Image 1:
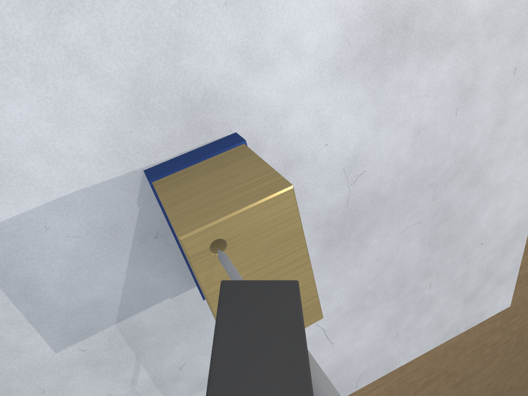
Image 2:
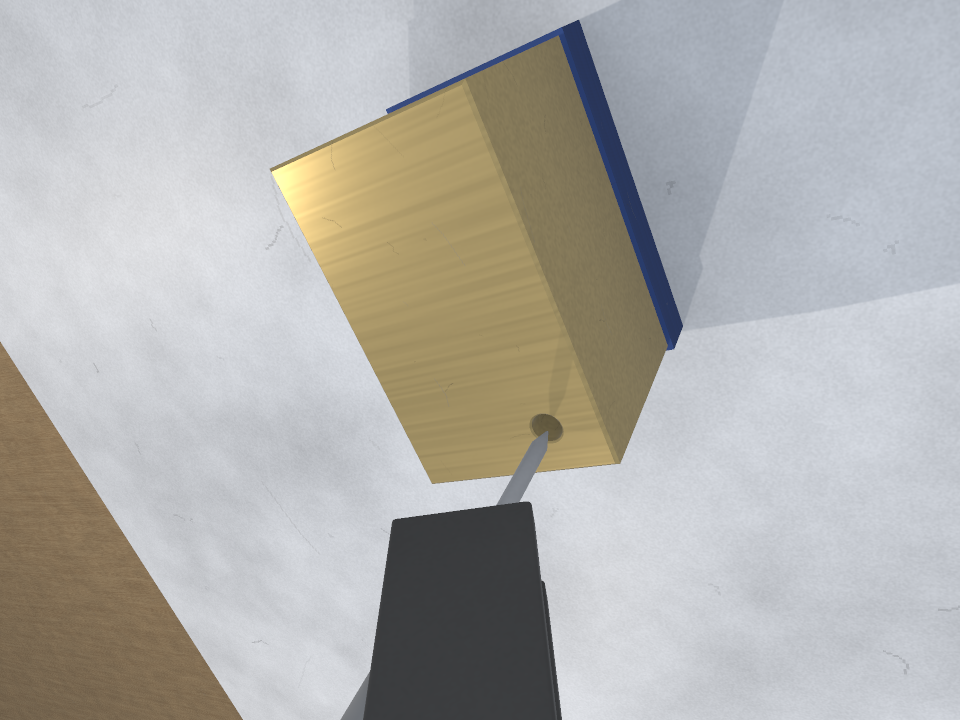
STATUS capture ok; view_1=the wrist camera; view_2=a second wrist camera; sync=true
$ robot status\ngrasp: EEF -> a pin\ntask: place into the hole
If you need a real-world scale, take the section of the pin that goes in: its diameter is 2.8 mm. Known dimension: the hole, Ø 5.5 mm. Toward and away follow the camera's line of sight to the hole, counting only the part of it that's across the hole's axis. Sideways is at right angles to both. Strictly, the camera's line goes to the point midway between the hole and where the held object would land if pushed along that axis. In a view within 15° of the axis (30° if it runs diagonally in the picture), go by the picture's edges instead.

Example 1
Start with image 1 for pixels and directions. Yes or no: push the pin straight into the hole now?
Yes. It's lined up and straight, so push it straight in.
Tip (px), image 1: [218, 249]
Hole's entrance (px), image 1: [218, 247]
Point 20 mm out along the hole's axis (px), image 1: [241, 285]
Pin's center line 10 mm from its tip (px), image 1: [229, 267]
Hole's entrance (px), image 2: [546, 428]
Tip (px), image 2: [547, 431]
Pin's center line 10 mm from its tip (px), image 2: [527, 468]
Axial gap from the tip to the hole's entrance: 1.1 mm
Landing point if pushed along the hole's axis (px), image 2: [549, 428]
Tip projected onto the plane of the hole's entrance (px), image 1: [216, 247]
